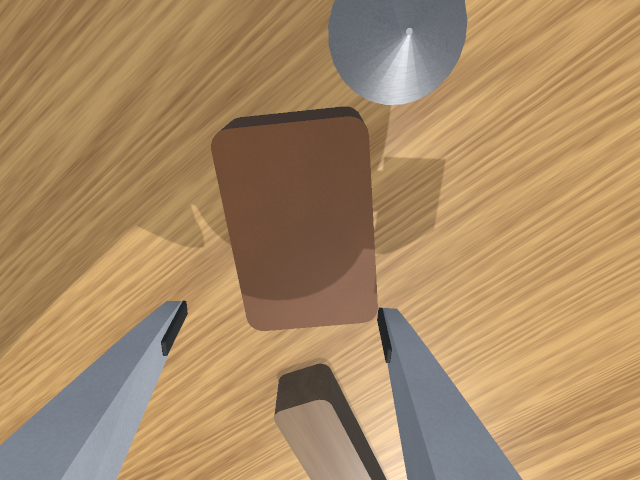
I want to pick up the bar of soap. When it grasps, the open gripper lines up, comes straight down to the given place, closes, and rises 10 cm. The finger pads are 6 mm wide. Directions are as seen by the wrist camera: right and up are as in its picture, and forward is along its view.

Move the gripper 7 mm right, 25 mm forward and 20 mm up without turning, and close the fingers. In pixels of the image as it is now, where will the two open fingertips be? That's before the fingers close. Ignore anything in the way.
[223, 248] and [387, 254]

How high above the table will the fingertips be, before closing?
6 mm

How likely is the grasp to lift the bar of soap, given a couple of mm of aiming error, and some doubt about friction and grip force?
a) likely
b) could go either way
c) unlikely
a
